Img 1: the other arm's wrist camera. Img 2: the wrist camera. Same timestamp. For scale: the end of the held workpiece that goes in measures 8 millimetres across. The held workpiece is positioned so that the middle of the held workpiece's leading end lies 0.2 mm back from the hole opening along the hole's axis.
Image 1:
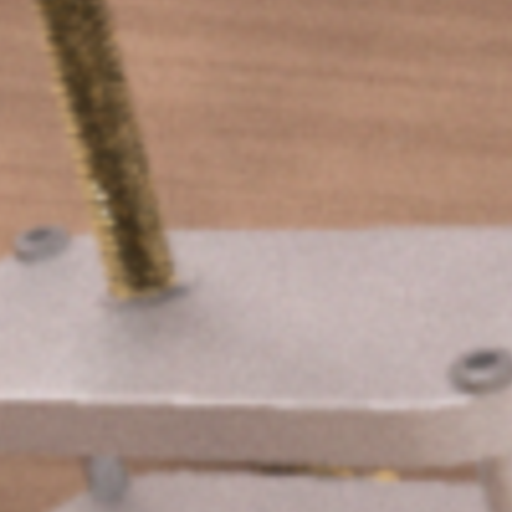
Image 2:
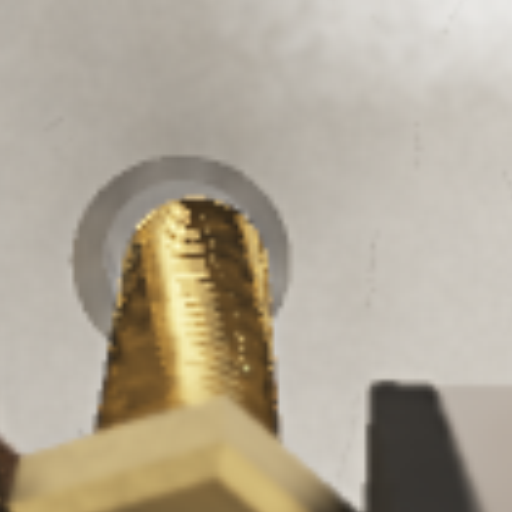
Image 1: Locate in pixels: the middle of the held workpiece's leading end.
(143, 286)
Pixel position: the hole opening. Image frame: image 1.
(151, 285)
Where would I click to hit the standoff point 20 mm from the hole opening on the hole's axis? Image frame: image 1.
(105, 112)
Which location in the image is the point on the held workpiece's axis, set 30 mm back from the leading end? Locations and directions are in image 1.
(74, 20)
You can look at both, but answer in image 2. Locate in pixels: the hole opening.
(181, 263)
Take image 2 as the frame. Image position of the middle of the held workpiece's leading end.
(195, 263)
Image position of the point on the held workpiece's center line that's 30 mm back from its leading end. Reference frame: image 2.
(186, 445)
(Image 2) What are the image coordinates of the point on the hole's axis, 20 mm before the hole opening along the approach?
(176, 365)
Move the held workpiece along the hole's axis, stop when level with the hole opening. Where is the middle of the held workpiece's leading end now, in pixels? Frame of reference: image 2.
(195, 263)
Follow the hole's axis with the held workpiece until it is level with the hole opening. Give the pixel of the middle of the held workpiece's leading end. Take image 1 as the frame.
(144, 287)
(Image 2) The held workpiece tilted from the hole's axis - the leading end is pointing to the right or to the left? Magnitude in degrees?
right, 0.4°
